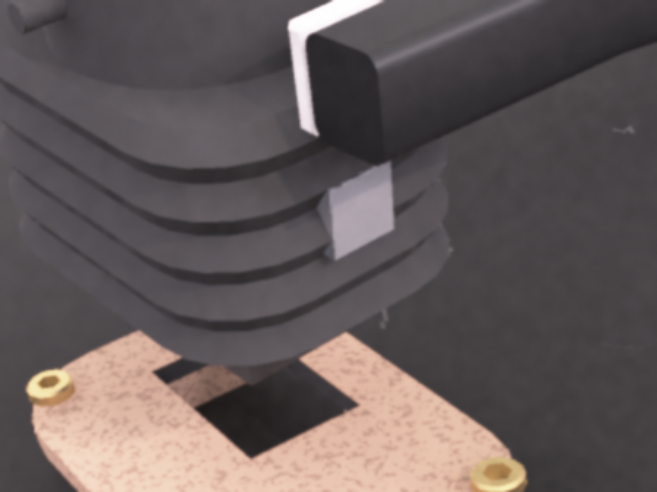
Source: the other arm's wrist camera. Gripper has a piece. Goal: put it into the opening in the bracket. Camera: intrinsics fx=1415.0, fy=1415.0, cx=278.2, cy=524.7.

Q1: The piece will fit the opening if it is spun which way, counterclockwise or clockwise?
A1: clockwise
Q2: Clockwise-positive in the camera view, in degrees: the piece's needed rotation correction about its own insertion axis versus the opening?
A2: 6°
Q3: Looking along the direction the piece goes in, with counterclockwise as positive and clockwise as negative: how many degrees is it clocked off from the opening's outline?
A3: 6°
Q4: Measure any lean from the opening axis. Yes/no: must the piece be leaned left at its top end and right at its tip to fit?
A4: yes
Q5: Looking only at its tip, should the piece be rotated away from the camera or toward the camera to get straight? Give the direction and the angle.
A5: Toward the camera, 4°
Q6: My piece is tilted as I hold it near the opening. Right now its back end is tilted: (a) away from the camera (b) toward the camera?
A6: b
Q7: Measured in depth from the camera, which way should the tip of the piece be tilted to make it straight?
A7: Toward the camera
